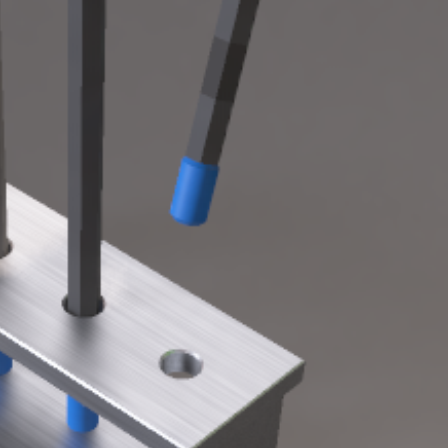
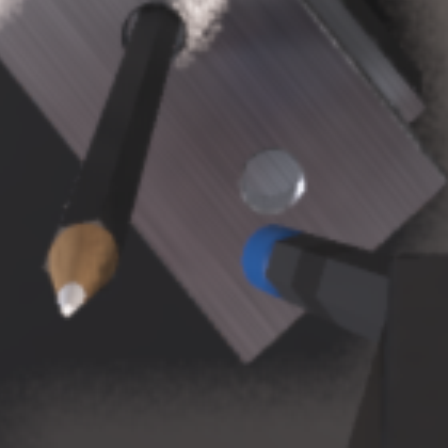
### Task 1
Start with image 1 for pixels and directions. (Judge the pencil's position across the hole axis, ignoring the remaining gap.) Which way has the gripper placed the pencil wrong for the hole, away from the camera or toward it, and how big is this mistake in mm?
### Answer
Away from the camera, 2.9 mm.

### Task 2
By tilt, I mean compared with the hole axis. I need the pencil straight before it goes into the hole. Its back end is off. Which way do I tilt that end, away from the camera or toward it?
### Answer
Toward the camera.

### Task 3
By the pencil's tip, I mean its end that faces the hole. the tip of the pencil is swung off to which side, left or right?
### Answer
left

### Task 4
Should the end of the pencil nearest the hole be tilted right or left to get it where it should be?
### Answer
right

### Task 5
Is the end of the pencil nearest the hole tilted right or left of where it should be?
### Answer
left

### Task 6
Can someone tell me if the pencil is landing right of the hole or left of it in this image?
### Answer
It's landing left of it.
